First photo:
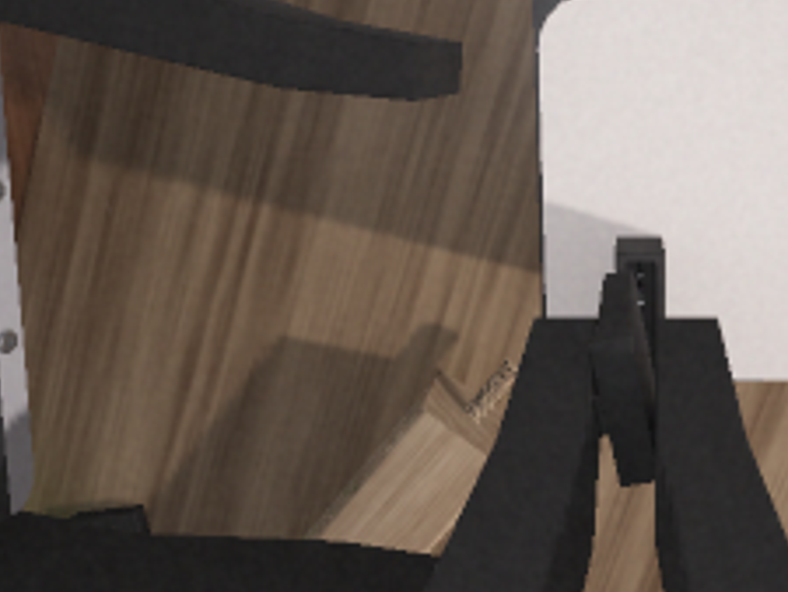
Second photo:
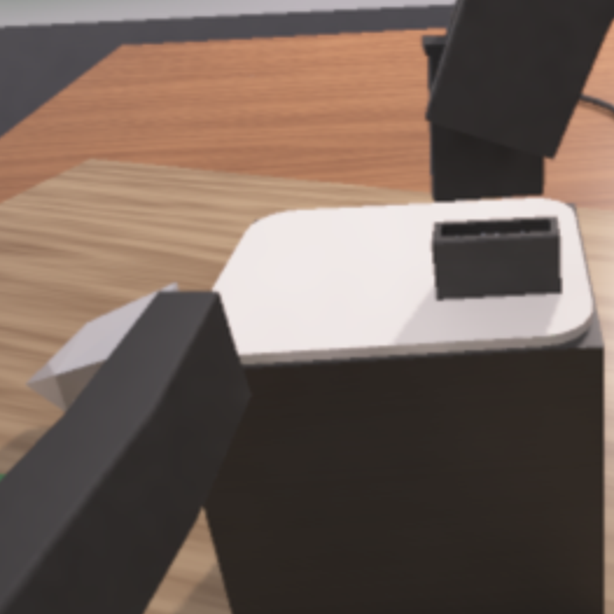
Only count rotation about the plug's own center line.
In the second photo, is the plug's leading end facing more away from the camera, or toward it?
away
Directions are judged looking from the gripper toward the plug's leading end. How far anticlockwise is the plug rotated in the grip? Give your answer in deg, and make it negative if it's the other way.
10
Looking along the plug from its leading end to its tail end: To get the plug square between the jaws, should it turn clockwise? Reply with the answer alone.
no
